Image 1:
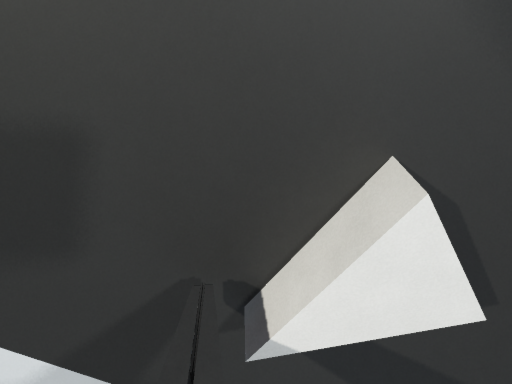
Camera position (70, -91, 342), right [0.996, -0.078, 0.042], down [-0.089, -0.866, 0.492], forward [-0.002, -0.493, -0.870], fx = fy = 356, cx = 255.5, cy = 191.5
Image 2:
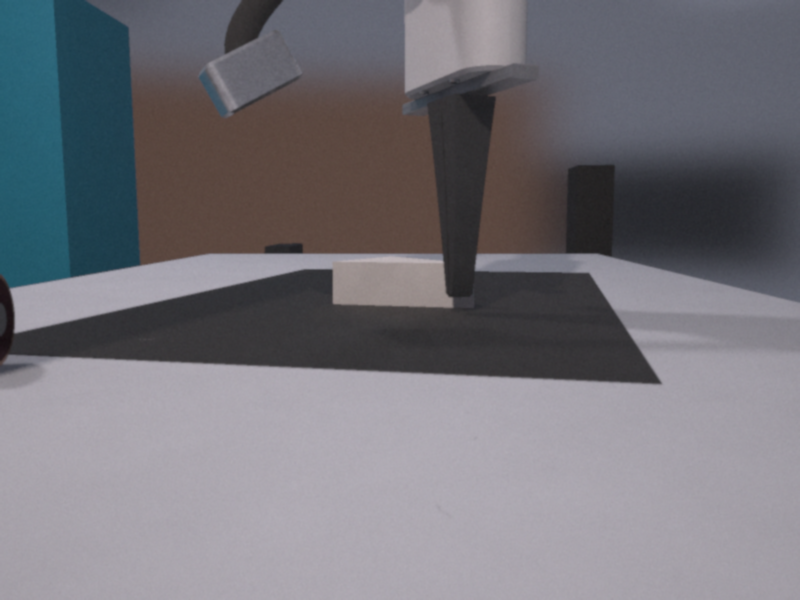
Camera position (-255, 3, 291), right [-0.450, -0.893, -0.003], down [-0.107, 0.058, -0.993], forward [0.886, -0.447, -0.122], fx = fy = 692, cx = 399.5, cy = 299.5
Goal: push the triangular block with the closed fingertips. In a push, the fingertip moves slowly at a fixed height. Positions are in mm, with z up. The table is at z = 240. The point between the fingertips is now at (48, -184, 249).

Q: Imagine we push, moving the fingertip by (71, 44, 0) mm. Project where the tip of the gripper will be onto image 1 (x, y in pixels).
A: (420, 165)

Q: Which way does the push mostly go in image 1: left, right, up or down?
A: right

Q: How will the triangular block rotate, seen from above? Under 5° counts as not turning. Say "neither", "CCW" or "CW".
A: CW
